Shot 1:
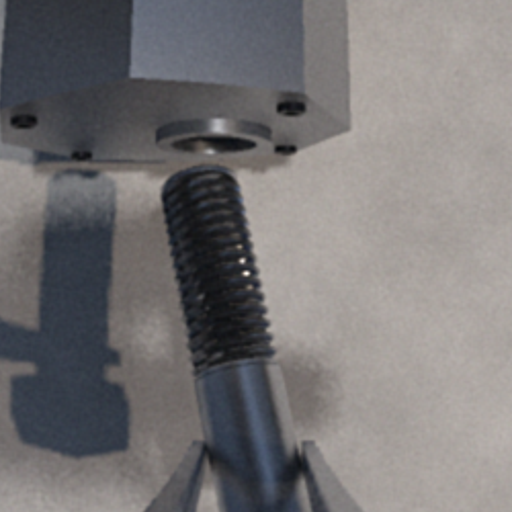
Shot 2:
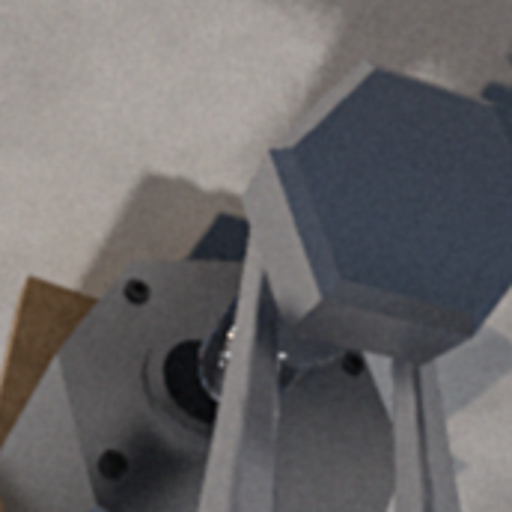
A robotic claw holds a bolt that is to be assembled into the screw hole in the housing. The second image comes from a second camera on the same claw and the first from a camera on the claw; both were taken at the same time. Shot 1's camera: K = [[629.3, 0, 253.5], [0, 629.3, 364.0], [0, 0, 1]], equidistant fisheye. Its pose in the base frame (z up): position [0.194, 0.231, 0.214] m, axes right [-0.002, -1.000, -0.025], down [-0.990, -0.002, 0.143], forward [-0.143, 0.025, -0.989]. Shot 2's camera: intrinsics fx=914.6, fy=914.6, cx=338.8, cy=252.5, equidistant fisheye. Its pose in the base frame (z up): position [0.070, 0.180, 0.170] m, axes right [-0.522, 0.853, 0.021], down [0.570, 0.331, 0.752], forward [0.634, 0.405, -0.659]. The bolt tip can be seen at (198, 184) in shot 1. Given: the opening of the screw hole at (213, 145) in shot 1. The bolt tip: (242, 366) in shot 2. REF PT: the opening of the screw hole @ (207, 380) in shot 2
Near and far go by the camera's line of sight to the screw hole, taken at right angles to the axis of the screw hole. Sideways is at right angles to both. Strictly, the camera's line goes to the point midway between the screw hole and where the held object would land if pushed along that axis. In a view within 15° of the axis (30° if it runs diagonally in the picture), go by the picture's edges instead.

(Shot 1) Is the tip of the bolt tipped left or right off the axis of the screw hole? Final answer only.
Left

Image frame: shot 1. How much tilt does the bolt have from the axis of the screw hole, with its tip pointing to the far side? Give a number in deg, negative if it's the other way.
22

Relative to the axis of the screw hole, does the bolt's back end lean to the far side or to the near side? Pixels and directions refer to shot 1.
Near side

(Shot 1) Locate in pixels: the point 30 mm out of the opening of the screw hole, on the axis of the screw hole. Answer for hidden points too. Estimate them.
(213, 265)

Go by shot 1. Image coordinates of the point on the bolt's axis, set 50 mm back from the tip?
(238, 382)

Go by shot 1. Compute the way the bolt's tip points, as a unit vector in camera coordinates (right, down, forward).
[-0.20, -0.95, 0.23]

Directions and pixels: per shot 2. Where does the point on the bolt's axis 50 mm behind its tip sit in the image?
(307, 301)

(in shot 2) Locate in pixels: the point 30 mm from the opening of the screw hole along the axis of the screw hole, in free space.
(272, 308)

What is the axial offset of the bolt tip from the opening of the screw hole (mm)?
10.1 mm

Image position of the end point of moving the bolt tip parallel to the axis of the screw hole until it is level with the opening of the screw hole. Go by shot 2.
(222, 388)

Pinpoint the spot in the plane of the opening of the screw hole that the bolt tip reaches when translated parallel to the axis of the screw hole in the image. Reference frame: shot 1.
(199, 144)
